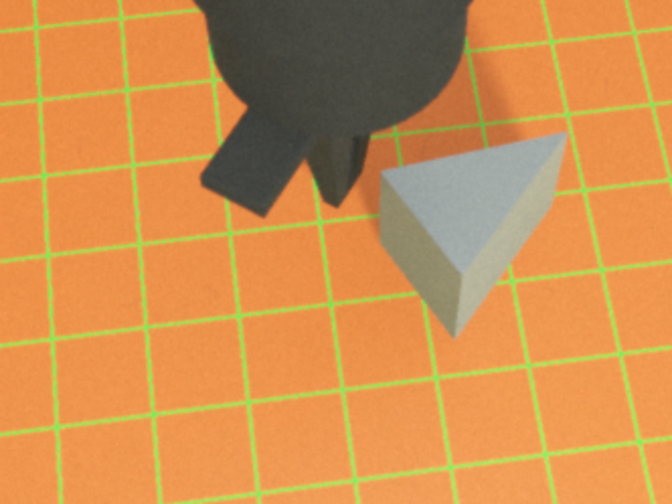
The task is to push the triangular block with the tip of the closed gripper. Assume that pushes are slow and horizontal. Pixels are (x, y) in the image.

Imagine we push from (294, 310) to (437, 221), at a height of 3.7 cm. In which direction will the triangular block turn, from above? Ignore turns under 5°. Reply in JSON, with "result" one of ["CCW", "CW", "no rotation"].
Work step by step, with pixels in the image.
In the image, it goes mostly right.
The center of mass is at (466, 228). Projected to the push's height, it's at (469, 200).
The push's line passes through the center of mass.
Pushing right, through the center of mass, slides it with almost no turn.
Answer: {"result": "no rotation"}
